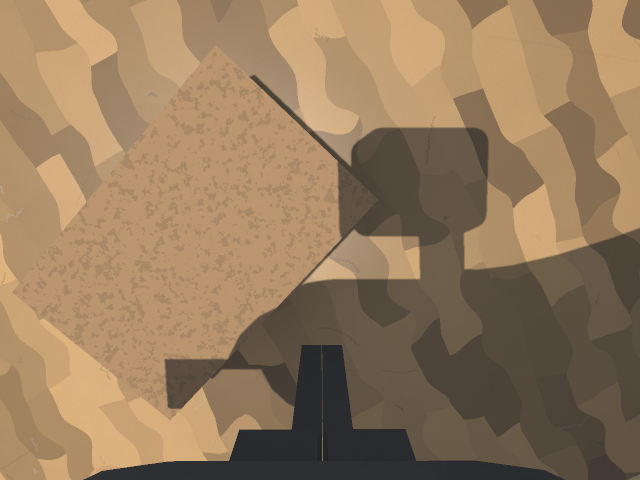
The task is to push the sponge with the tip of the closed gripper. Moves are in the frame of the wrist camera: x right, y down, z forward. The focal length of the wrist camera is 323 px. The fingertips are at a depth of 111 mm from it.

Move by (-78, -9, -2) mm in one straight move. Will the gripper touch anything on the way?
Yes.

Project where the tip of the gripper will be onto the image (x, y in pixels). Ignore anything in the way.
(90, 332)

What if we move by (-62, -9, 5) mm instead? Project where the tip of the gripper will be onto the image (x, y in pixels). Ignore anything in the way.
(148, 327)
